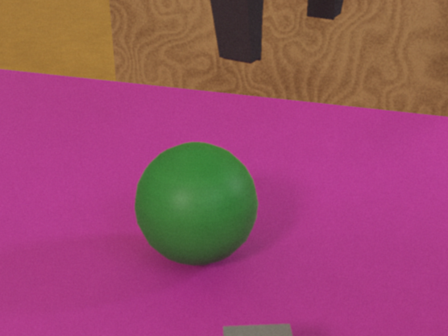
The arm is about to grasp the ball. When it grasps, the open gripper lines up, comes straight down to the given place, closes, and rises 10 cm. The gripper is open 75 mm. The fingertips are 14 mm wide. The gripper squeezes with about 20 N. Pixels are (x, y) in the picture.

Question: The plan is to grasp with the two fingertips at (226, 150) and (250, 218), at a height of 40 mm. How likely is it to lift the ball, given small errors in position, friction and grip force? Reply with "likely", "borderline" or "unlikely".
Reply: borderline
